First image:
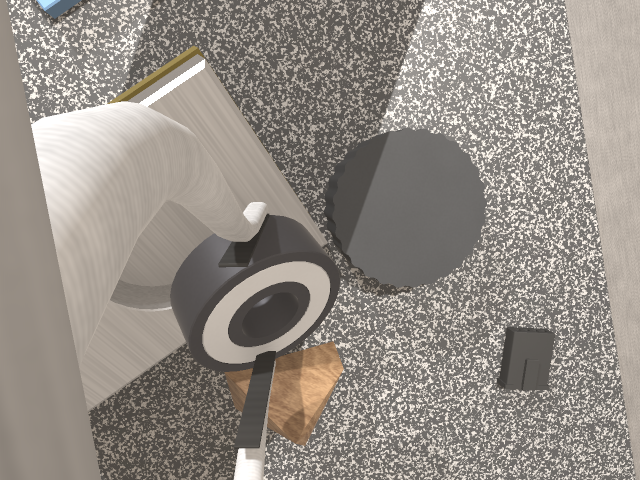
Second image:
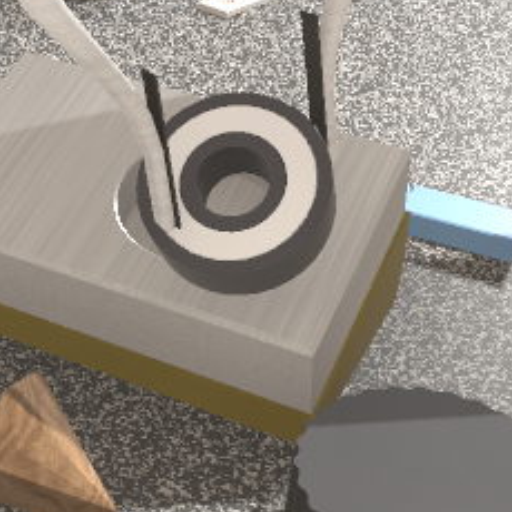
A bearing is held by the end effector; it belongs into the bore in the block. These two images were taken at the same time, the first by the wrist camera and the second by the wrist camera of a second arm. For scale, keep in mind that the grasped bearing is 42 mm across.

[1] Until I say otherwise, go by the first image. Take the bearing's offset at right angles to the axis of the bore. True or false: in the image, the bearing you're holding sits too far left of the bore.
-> False
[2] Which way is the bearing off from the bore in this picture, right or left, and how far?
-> Right, 23.4 mm
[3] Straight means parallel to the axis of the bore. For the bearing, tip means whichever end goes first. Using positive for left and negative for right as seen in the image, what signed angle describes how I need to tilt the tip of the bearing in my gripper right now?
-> -11.9°
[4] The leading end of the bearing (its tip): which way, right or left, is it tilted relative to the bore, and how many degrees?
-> Left, 11.9°
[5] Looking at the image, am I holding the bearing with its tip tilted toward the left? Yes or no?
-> Yes
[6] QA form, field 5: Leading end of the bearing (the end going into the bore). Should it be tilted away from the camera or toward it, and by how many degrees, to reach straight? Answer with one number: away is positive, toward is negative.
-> 17.1°
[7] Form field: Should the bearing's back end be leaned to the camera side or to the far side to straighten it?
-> The back end should be leaned 17.1° to the camera side.
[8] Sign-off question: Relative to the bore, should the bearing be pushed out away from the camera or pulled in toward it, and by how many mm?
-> In toward the camera, 4.9 mm
